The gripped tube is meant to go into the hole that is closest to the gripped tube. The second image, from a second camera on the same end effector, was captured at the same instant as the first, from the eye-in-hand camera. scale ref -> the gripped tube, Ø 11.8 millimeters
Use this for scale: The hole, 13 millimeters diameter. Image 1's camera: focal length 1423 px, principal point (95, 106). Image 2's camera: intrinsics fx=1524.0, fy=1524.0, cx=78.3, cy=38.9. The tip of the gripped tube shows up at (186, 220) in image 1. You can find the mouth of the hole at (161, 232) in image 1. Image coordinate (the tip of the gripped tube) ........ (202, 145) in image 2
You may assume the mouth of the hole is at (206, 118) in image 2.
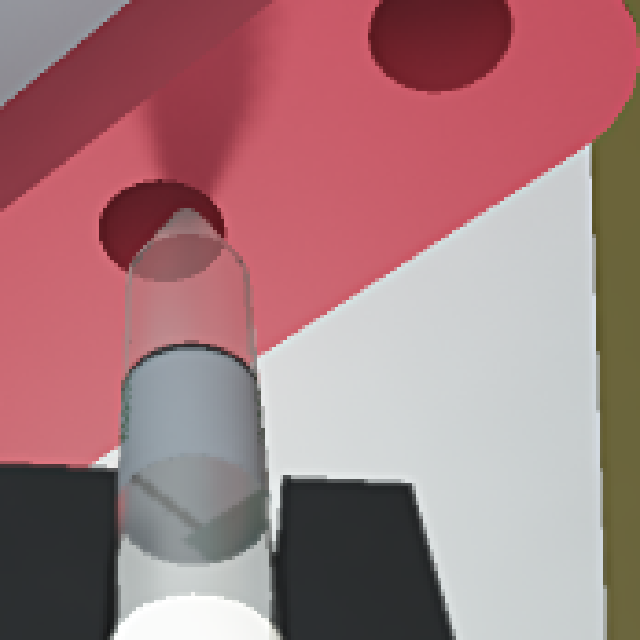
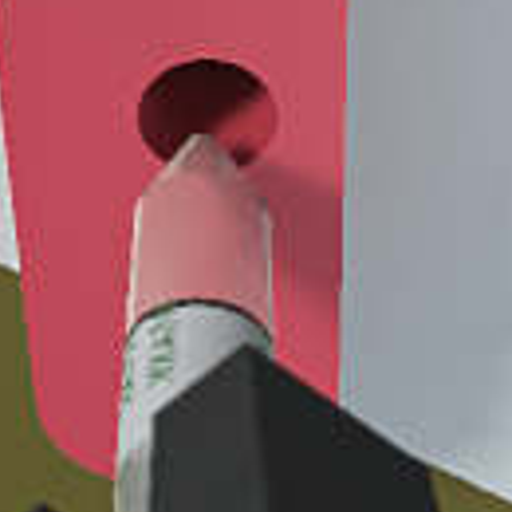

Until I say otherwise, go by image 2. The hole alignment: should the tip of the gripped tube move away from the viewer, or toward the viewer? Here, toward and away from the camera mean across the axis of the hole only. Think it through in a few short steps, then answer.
Image 2: tip at (202, 145), hole at (206, 118)
Image 1: tip at (186, 220), hole at (161, 232)
Let g be the gap along the axis, d the offset away from image 2's camera, and s the offset to the right in image 2
s ≈ -0.3 mm
In image 2 it looks 2.6 mm out along the axis: 0.57 g + 0.82 d = 2.6
In image 1 it looks -1.3 mm out along the axis: 0.6 g - 0.55 d - 0.58 s = -1.3
Solving: g = 0.3 mm, d = 3.0 mm
Final answer: Toward
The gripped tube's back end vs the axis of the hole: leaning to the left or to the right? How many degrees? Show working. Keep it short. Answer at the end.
Tip at (202, 145)
20 mm back along its center line: (200, 296)
If it were straight, that would be at (200, 288)
The difference has a component of 0.3 px to the left
At about 12.15 px/mm, that's 0.3 / 12.15 = 0.0 mm
Its back end leans asin(0.0 / 20) = 0° that way
Final answer: 0 degrees
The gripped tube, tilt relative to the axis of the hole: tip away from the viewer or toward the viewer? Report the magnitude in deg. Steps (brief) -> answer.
If it were straight, the gripped tube would be seen about 36° from end-on
It's seen about 39° from end-on
Its back end leans 39 - 36 = 3° away from the viewer, so its tip points toward the viewer
Final answer: 3 degrees toward
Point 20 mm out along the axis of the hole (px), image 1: (153, 365)
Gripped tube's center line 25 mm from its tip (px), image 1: (190, 386)
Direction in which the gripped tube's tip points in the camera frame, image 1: [0.04, -0.50, 0.86]
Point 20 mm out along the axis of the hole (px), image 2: (205, 258)
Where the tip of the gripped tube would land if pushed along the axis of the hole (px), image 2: (202, 144)
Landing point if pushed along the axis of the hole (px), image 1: (186, 219)
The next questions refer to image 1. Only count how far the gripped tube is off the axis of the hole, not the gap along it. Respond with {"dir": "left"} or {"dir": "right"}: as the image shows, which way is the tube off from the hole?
{"dir": "right"}
